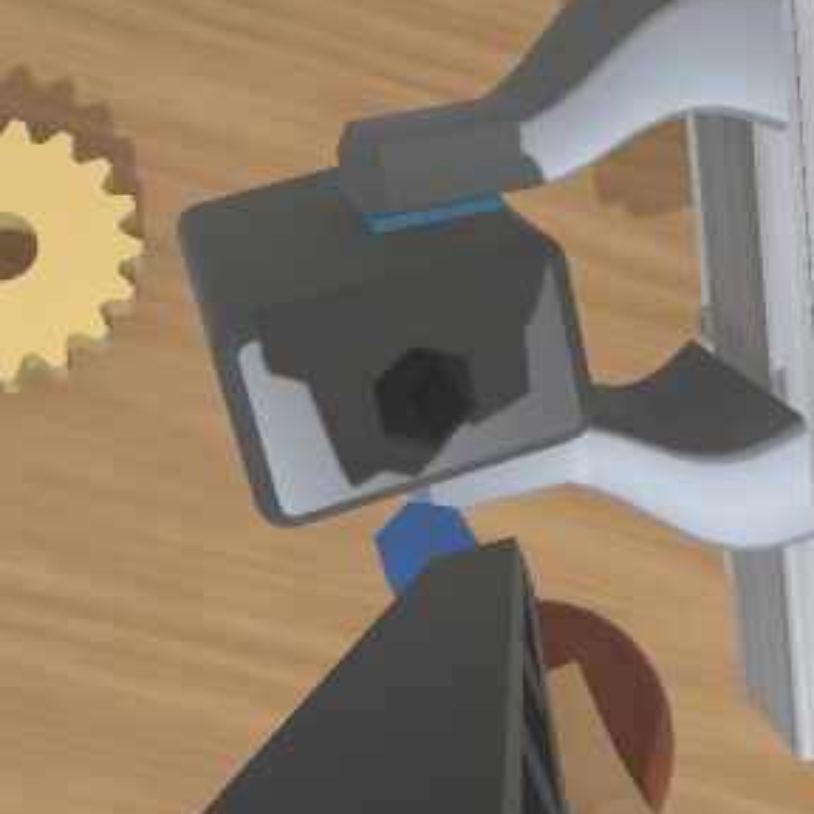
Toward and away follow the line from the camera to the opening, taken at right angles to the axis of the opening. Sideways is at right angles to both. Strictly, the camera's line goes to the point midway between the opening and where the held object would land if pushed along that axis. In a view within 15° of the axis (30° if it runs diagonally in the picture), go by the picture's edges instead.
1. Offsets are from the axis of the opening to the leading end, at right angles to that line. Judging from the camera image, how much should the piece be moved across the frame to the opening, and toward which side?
7.5 mm toward the right
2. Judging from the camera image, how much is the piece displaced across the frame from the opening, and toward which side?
7.5 mm toward the left
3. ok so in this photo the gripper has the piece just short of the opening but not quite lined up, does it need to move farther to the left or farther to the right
farther to the right
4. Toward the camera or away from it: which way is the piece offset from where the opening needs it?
Away
